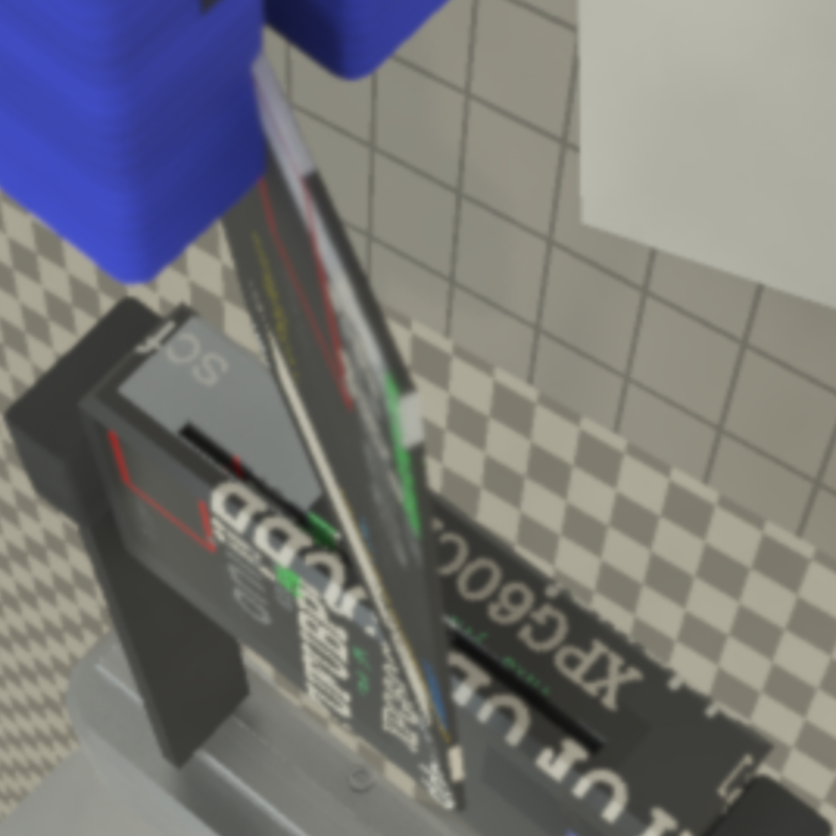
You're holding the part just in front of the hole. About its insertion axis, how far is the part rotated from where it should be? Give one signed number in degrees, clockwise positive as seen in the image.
+28.0°
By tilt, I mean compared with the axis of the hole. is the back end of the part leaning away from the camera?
no
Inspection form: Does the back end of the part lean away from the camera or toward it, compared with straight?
The back end leans 4.6° toward the camera.
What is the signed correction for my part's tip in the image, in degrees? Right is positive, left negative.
-4.2°
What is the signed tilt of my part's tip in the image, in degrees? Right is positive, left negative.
4.2°
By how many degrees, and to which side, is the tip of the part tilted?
4.2° to the right
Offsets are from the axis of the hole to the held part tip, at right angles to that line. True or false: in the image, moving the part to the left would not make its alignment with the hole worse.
False
